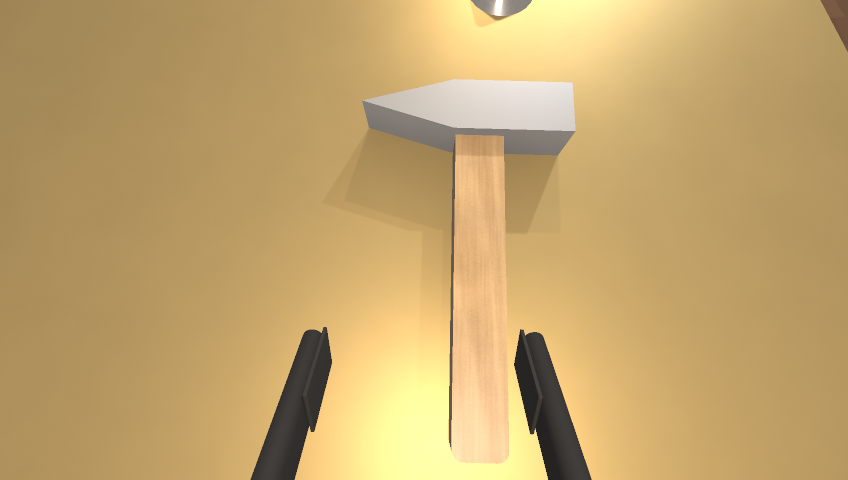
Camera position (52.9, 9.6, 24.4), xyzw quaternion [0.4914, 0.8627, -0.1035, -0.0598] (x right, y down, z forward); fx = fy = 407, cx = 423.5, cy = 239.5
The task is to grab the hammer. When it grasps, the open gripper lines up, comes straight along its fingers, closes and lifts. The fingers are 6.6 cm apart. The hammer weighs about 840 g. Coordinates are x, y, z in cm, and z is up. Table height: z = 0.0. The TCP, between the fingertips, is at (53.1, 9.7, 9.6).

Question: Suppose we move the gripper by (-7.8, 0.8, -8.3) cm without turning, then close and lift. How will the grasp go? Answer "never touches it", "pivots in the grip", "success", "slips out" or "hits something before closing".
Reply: pivots in the grip

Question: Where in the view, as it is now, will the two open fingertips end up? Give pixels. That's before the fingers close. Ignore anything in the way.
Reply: (447, 231) and (559, 232)

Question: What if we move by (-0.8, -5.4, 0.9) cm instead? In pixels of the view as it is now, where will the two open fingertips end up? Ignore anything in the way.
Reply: (210, 244) and (397, 246)

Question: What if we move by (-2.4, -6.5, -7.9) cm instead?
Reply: (289, 245) and (404, 247)

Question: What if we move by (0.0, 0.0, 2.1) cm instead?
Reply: (313, 345) and (532, 348)

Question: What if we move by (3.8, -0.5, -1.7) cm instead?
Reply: (273, 426) and (449, 429)
